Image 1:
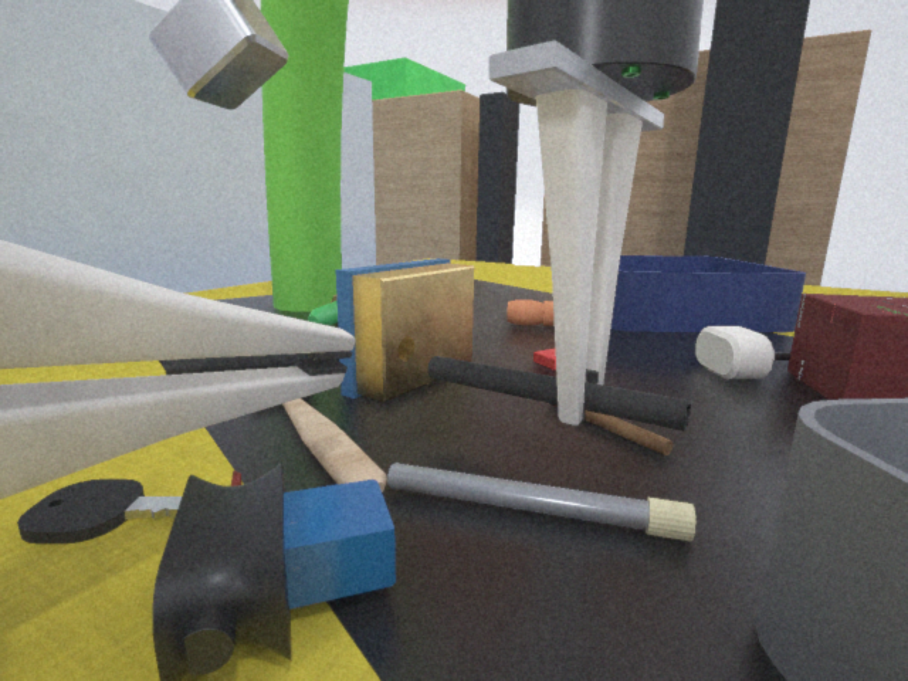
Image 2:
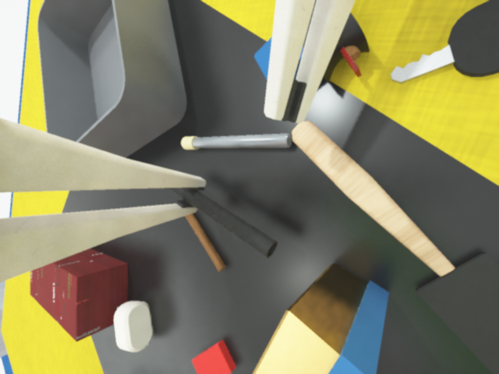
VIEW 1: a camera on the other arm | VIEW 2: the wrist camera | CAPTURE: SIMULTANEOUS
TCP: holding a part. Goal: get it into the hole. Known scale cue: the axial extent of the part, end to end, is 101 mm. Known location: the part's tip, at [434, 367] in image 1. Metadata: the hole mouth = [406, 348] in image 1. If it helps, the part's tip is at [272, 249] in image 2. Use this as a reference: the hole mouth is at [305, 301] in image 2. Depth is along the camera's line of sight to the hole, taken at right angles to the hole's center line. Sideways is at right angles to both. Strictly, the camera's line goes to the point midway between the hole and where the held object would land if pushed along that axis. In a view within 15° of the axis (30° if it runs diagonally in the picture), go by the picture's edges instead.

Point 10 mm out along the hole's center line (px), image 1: [422, 352]
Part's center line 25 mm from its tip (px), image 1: [484, 376]
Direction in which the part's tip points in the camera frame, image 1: [-0.82, -0.12, 0.55]
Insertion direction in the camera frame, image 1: [-0.81, -0.16, 0.57]
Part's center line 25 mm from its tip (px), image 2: [236, 225]
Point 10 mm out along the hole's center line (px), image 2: [287, 287]
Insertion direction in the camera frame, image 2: [0.74, 0.44, -0.51]
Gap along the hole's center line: 26.0 mm
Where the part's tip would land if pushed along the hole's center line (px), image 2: [316, 282]
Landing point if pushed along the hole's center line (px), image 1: [390, 356]
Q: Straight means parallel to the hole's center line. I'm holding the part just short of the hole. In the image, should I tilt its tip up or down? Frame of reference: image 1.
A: Up
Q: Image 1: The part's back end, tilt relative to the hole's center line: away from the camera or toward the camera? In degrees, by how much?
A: 0.9° away
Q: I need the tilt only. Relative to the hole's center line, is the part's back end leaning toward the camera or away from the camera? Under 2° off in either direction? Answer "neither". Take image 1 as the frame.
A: neither
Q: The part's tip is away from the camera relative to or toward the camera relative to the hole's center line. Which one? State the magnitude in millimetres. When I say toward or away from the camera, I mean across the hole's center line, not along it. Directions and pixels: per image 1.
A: 9.7 mm toward
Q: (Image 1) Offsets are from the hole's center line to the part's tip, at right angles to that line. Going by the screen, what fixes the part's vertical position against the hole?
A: Bring it higher
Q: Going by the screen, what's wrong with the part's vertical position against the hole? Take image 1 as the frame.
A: It's low
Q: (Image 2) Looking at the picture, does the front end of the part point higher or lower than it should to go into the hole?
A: higher
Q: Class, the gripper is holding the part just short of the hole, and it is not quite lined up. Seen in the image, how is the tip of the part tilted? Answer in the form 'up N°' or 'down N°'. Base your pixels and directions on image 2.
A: up 2.5°
